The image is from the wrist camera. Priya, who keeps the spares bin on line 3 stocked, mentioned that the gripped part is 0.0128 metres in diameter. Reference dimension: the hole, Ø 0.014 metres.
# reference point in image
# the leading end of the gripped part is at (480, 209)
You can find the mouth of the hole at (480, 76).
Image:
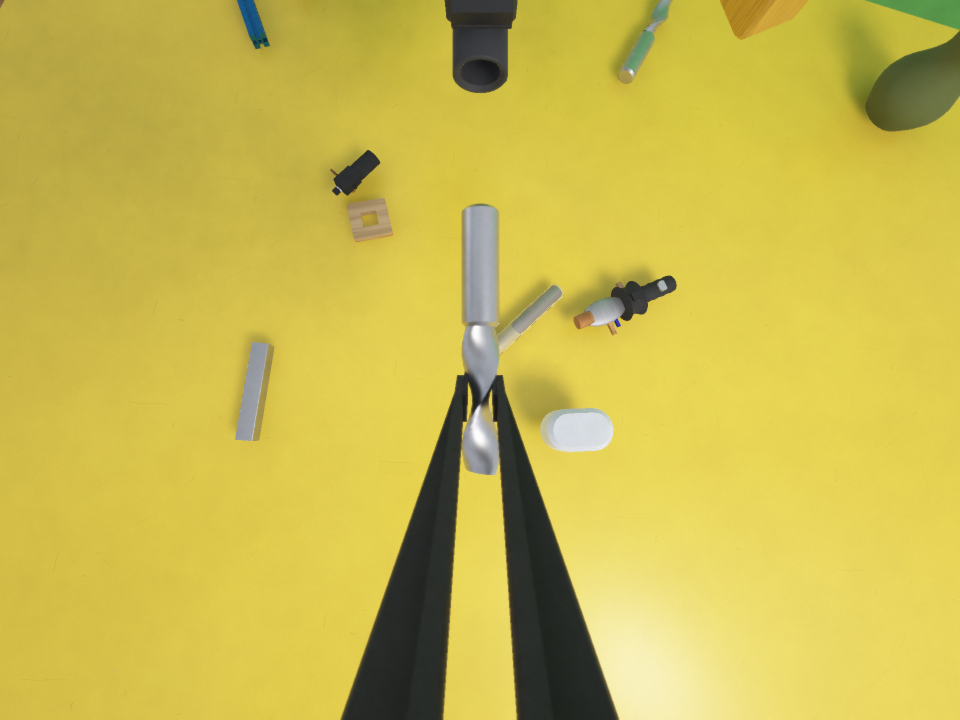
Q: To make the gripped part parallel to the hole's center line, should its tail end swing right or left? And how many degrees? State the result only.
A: 0°

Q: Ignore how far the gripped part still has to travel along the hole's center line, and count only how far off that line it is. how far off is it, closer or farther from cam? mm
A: closer, 6.5 mm

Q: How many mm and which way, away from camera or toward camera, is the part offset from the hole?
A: 6.5 mm toward the camera.

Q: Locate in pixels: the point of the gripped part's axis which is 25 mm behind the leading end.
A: (480, 284)

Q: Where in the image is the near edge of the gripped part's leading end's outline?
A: (480, 203)

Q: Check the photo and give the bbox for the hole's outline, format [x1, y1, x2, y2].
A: [460, 62, 500, 89]

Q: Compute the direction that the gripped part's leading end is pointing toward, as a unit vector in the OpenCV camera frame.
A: [0.00, -1.00, 0.00]

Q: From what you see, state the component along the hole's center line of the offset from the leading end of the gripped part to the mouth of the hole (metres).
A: 0.0484

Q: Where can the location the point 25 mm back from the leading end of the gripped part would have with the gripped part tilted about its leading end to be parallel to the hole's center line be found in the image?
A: (480, 284)

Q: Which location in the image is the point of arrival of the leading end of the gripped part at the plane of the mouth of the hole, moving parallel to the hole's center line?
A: (480, 63)
